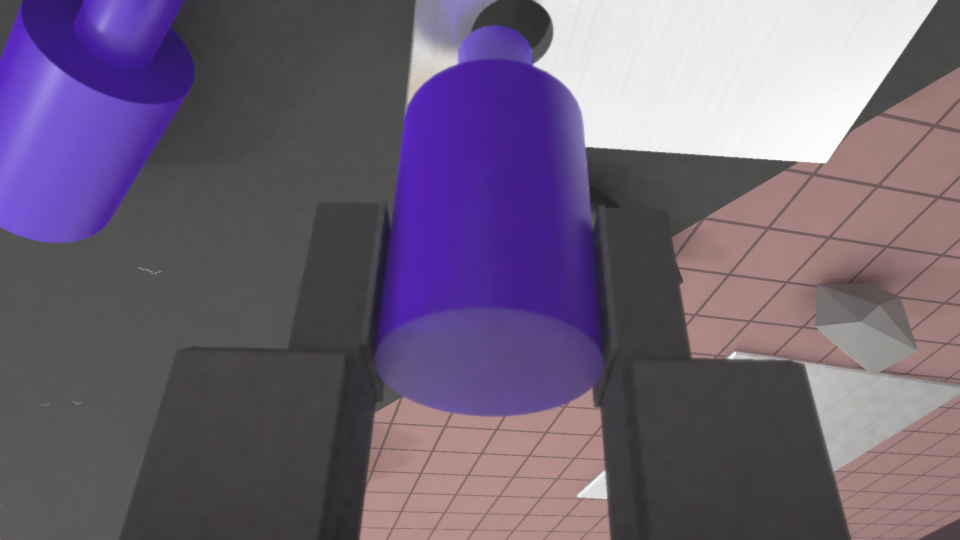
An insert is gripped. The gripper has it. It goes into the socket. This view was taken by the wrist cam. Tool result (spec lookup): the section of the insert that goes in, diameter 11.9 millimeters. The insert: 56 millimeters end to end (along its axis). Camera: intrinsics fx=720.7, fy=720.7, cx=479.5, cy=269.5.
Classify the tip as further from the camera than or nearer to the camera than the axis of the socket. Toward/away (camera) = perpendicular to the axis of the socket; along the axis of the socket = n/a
Further
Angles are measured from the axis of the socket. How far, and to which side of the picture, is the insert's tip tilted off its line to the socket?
7° to the right
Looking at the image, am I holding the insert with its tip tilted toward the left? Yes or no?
No
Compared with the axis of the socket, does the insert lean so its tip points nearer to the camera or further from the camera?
Nearer
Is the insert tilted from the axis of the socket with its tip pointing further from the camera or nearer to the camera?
Nearer
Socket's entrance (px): (512, 35)
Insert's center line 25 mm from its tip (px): (492, 170)
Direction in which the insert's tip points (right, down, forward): [0.03, -0.81, 0.58]
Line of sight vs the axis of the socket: 33°
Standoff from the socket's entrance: 3.1 mm
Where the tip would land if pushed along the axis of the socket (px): (493, 44)
